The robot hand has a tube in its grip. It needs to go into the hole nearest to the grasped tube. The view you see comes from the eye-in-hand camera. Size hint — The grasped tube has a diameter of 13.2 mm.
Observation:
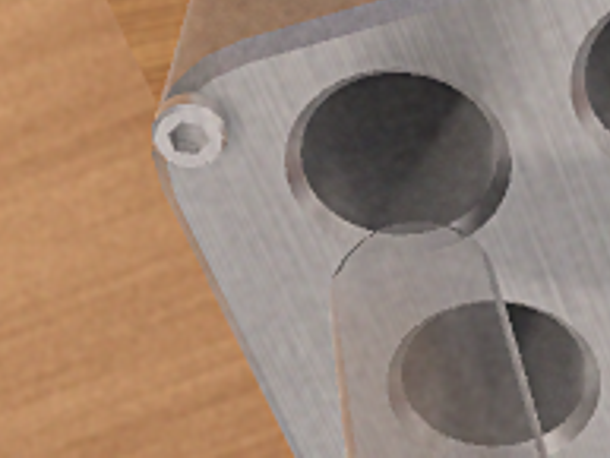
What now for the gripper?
Swing the tube's rear end 8° left and 10° farther from the camera, pivoting on its tip. Move the tube 1.9 mm left and 3.0 mm closer to the camera. Then guide it straight in.
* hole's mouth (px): [398, 164]
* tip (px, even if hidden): [412, 291]
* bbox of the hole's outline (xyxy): [299, 81, 496, 243]
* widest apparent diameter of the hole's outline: 198 px
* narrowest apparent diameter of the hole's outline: 162 px
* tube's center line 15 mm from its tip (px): [436, 407]
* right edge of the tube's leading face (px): [487, 290]
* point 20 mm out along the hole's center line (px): [384, 334]
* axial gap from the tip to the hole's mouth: 11.8 mm
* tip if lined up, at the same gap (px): [390, 258]
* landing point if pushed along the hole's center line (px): [418, 195]
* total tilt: 13°
